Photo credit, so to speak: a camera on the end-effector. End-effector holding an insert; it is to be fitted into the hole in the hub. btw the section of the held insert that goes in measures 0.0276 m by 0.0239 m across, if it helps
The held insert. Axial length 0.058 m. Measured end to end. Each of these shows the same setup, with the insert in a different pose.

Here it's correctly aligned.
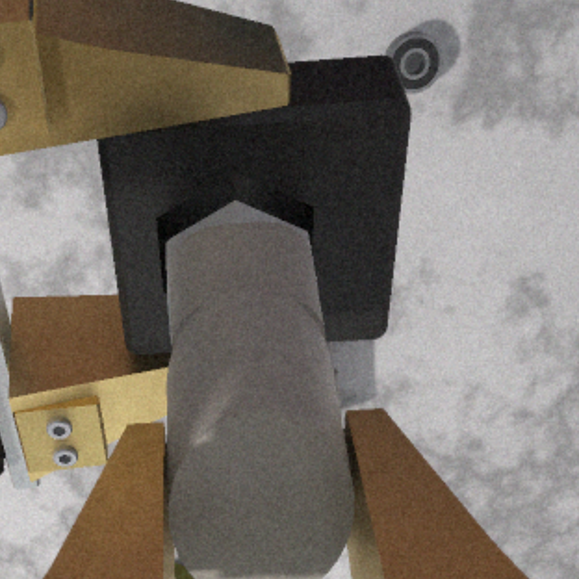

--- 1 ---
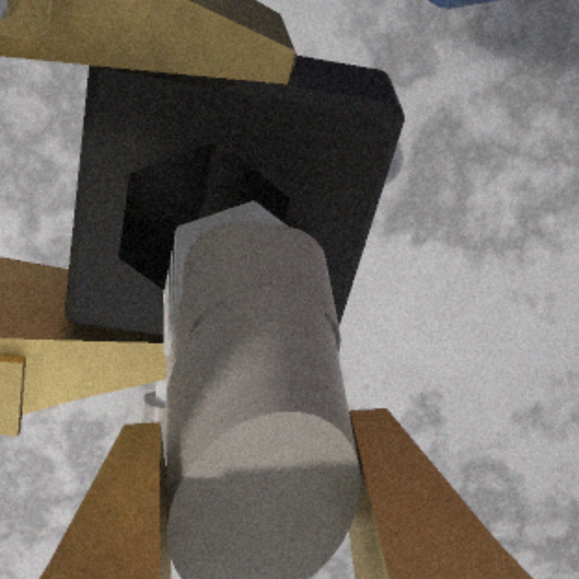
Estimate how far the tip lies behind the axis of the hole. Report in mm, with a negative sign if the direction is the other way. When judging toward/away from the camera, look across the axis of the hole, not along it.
6.7
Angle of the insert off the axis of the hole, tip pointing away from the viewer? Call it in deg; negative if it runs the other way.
-6.6
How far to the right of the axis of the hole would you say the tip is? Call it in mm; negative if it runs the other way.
5.8
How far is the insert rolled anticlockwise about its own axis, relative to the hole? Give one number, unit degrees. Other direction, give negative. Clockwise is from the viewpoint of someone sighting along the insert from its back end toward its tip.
-0.1
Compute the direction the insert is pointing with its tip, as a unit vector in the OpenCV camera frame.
[-0.02, -0.76, 0.65]

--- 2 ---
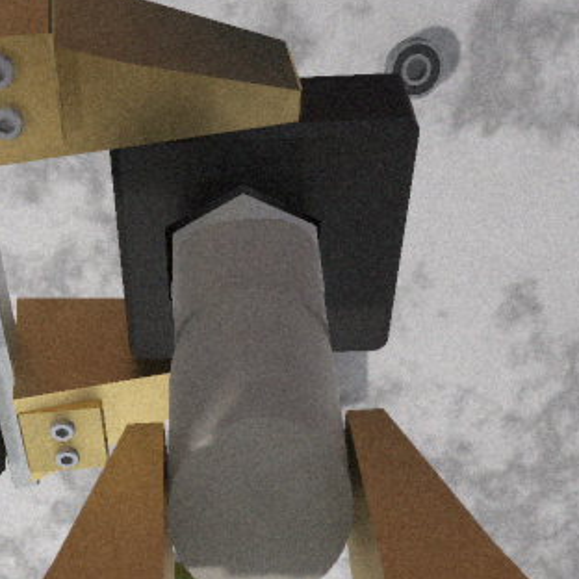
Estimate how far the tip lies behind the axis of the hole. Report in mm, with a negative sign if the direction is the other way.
-4.3
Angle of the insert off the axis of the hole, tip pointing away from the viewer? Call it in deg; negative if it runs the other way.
-1.2
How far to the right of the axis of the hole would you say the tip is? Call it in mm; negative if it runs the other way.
0.4
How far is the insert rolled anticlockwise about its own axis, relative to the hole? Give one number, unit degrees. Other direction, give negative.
1.6
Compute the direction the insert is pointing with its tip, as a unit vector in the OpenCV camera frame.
[0.01, -0.78, 0.63]

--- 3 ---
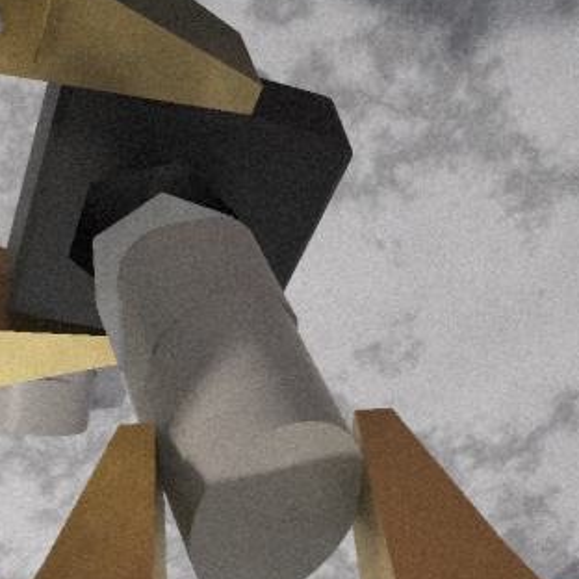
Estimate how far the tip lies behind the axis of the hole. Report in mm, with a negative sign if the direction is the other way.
-2.0
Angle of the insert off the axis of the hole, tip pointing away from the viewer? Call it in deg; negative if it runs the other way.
-4.2
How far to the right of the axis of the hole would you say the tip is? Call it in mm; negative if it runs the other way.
0.8
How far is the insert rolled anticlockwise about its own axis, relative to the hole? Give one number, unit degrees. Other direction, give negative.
18.0
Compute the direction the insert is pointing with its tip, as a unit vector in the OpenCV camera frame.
[-0.29, -0.77, 0.57]

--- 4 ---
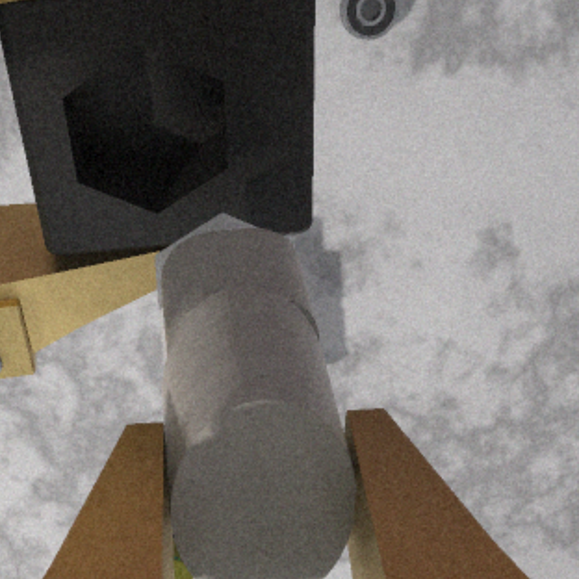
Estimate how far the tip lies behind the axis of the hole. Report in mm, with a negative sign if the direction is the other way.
19.7
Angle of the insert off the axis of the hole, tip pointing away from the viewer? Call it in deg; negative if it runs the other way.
2.4
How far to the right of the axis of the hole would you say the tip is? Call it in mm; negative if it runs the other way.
11.8
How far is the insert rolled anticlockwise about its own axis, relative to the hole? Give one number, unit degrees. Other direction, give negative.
-1.2
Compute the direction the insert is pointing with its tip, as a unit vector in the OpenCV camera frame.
[-0.06, -0.71, 0.70]

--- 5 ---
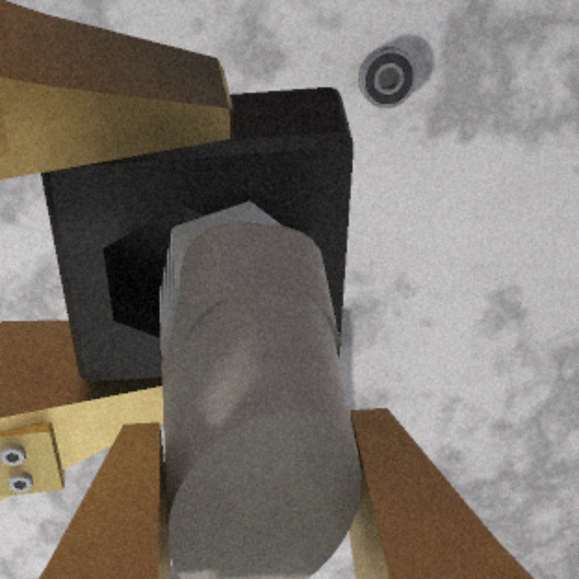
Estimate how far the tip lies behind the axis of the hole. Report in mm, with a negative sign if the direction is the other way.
-2.9
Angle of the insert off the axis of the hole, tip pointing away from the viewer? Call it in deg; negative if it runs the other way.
0.0
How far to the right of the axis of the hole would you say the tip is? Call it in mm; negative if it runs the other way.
8.7
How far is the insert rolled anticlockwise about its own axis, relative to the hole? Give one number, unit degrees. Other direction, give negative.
-13.9
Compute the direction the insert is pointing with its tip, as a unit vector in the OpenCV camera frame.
[-0.03, -0.76, 0.65]
